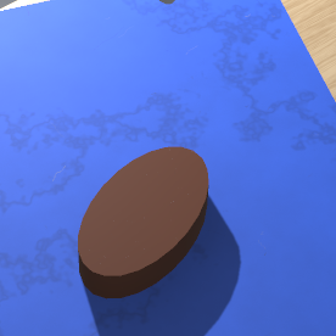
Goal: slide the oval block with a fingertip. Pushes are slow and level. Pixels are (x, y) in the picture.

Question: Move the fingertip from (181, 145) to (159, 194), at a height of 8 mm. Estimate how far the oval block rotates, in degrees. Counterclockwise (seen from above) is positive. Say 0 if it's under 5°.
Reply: 0

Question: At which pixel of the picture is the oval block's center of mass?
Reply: (144, 220)

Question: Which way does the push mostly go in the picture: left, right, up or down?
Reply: down
